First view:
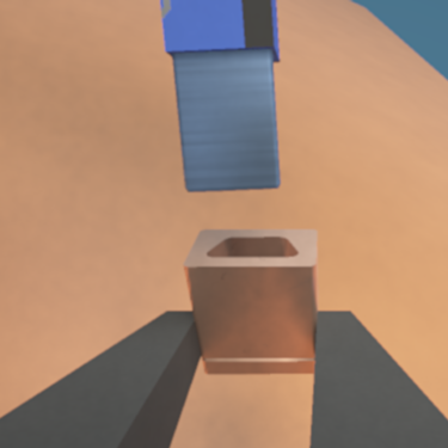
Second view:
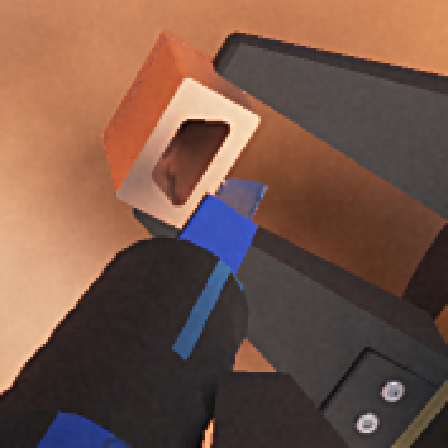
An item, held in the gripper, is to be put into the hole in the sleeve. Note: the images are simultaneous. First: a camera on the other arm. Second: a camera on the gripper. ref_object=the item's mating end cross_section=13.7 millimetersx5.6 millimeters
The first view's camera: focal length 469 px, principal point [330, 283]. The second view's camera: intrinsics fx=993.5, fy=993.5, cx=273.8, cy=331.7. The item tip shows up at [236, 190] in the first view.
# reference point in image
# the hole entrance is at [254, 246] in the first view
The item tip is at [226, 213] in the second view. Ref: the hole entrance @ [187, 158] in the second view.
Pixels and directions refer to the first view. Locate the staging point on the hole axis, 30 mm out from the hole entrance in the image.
[235, 52]

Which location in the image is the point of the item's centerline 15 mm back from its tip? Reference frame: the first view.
[227, 82]

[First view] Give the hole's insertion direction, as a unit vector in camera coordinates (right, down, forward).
[0.00, 0.84, 0.54]

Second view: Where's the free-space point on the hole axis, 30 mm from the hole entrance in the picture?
[224, 253]

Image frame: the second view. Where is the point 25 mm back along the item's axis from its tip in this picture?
[191, 272]

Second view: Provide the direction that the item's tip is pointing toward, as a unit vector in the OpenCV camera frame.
[0.12, -0.39, 0.91]

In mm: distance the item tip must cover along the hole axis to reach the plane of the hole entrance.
12.1 mm

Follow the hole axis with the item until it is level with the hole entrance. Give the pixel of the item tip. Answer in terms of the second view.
[212, 177]

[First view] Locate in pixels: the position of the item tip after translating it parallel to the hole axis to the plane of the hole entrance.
[244, 261]

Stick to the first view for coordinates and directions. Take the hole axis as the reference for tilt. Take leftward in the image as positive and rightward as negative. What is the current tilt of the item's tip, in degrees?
2°

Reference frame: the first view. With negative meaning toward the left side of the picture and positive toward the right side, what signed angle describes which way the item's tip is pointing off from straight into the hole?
-2°

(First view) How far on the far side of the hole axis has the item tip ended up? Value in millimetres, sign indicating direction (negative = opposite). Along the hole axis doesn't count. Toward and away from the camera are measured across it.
-4.7

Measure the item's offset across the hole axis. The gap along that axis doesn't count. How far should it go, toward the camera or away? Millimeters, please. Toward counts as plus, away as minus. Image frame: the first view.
-4.7 mm

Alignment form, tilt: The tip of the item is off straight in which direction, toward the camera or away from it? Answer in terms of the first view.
The tip is off straight by 22° toward the camera.

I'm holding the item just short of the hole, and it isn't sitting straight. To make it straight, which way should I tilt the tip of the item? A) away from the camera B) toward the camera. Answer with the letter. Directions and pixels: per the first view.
A
